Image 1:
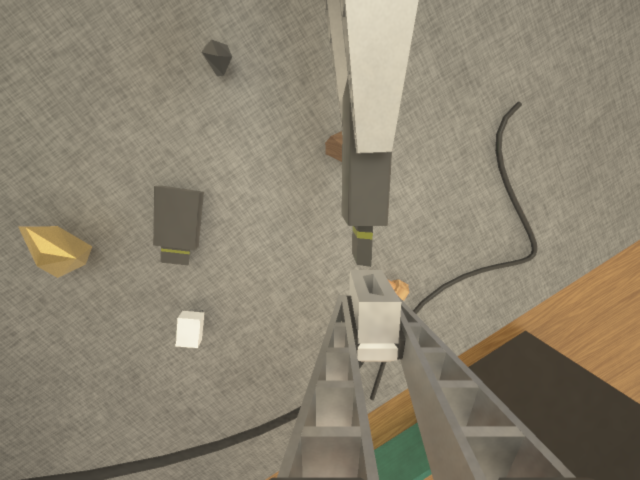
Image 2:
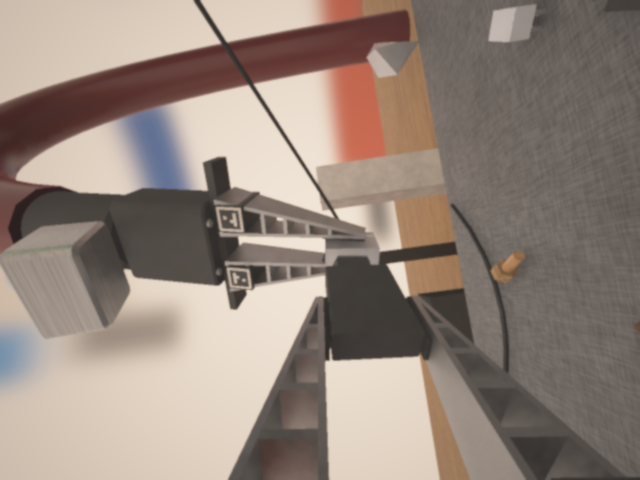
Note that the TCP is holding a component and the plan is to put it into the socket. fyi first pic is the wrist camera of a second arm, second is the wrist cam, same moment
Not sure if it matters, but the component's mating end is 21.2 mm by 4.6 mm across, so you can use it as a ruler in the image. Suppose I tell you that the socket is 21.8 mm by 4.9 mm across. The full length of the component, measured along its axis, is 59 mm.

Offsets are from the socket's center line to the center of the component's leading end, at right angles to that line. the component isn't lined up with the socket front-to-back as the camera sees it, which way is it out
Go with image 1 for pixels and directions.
forward, toward the camera
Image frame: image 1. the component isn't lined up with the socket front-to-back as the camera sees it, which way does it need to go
back, away from the camera
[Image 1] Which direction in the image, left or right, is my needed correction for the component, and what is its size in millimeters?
Right, 4.7 mm
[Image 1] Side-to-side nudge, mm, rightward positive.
4.7 mm
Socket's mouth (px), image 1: (372, 283)
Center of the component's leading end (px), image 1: (360, 258)
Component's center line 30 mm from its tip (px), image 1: (362, 175)
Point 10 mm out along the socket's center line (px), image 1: (373, 258)
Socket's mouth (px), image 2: (352, 259)
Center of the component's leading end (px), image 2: (351, 260)
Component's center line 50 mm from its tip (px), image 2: (371, 327)
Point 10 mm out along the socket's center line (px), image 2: (354, 268)
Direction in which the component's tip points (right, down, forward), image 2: [-0.06, -0.44, 0.90]
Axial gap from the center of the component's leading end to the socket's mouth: 10.5 mm
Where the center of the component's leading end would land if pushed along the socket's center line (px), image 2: (349, 251)
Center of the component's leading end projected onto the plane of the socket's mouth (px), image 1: (359, 285)
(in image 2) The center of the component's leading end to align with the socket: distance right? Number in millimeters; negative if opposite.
0.6
